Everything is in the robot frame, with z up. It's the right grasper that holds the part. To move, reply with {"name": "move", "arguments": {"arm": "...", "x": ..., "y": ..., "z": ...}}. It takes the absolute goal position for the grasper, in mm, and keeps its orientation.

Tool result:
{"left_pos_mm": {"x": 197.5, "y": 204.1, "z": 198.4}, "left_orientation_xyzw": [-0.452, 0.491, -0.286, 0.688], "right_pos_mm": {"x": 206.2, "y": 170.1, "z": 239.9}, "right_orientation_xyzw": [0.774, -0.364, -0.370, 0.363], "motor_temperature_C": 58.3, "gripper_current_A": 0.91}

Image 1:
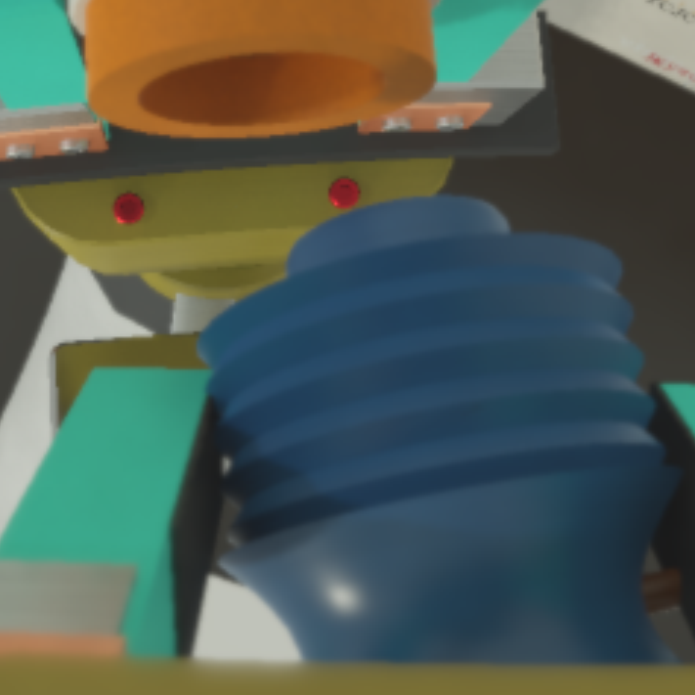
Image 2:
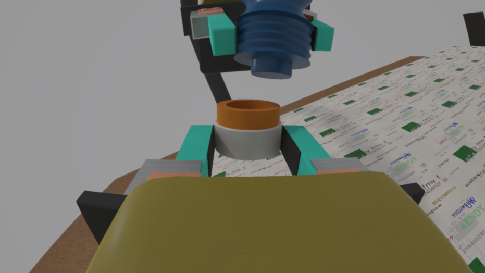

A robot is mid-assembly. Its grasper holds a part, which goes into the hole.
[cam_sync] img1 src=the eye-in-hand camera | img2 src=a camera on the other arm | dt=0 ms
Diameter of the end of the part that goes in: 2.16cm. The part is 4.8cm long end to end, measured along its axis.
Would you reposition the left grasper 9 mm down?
{"name": "move", "arguments": {"arm": "left", "x": 197.5, "y": 204.1, "z": 189.4}}
